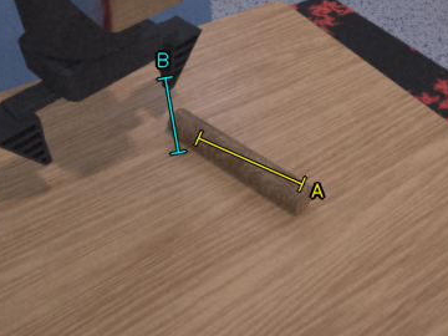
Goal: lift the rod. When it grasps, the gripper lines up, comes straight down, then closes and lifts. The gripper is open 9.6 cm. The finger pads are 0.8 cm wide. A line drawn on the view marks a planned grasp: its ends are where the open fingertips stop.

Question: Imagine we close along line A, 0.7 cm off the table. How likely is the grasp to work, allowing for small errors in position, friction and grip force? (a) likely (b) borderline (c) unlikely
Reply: c
